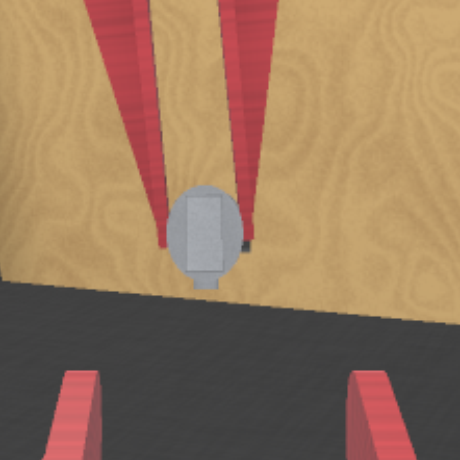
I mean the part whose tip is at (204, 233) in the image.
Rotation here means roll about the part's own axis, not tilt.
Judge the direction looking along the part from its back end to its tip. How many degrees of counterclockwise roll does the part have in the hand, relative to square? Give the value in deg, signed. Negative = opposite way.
5
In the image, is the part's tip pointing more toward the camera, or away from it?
toward
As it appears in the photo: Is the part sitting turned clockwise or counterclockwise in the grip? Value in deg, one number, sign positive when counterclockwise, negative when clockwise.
-5
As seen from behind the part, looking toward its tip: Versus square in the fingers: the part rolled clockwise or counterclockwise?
counterclockwise
